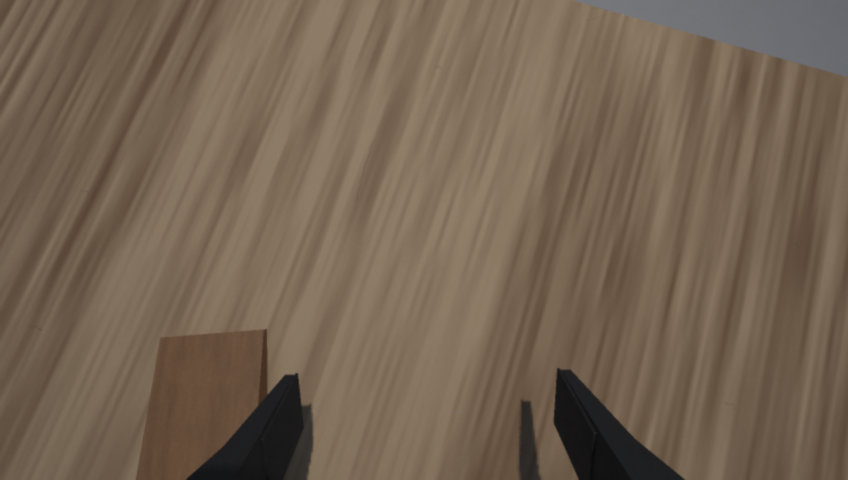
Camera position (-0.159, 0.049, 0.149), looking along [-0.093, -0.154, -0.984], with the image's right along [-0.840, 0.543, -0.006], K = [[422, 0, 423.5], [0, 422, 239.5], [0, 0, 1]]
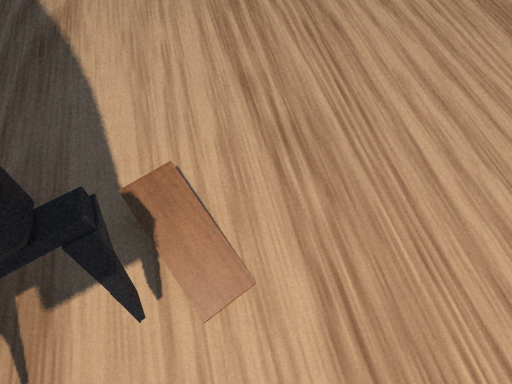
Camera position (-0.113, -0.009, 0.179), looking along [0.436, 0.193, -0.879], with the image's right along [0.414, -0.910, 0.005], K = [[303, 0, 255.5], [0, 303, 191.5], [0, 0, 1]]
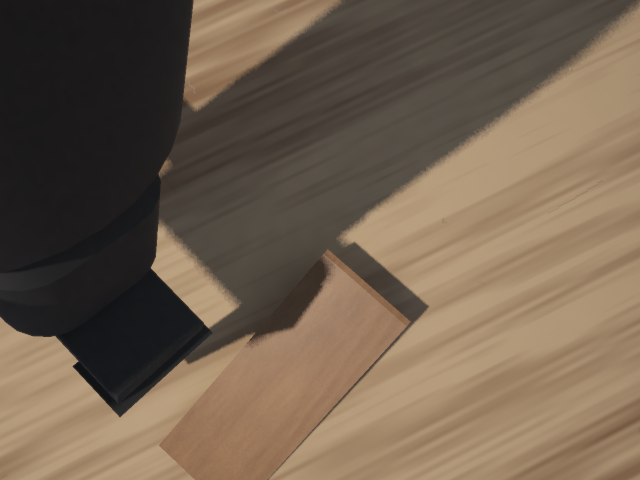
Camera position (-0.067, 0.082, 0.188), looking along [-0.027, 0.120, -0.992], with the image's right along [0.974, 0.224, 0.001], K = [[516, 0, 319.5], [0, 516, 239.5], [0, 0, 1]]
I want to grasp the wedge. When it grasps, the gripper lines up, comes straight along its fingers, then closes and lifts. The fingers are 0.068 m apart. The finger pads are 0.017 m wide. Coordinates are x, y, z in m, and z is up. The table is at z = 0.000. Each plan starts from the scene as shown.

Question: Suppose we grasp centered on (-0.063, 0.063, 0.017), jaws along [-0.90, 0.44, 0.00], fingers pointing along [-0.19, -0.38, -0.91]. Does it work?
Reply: Yes

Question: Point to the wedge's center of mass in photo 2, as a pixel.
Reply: (177, 224)

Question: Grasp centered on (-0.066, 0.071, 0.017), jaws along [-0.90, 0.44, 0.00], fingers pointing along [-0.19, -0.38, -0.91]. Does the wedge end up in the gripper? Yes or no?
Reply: Yes

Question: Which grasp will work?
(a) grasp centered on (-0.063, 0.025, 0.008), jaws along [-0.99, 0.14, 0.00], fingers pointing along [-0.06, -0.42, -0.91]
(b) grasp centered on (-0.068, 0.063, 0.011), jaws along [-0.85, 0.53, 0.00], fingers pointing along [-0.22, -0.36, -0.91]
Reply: (b)

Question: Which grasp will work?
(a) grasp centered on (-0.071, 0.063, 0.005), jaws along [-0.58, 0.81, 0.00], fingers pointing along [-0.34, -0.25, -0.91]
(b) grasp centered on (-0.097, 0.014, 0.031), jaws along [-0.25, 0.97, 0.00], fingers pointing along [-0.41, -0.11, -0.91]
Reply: (a)

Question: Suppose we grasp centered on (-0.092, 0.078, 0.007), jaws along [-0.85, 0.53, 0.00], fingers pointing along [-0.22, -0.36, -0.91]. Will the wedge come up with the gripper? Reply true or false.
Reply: false

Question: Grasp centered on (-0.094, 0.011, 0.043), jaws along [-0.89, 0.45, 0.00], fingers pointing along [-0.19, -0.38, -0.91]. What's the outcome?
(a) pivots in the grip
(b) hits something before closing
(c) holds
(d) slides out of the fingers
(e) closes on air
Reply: e

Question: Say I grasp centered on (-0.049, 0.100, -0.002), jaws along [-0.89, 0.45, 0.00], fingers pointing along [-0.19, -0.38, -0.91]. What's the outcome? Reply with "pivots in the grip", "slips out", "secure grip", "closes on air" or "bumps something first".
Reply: bumps something first
